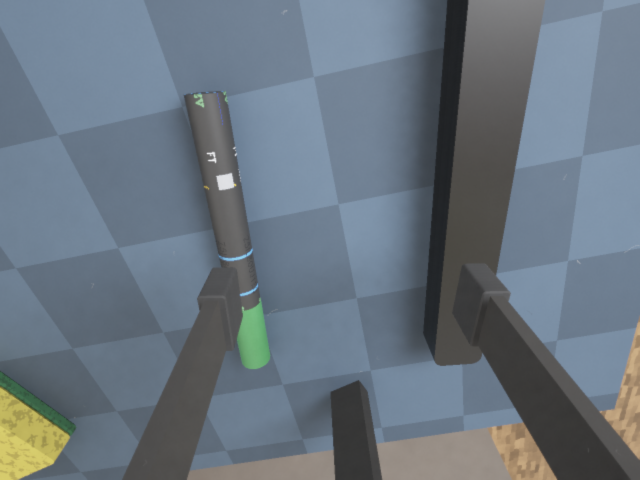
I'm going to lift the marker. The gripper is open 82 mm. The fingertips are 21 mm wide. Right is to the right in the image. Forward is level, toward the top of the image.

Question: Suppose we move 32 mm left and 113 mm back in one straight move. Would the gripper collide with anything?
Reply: Yes
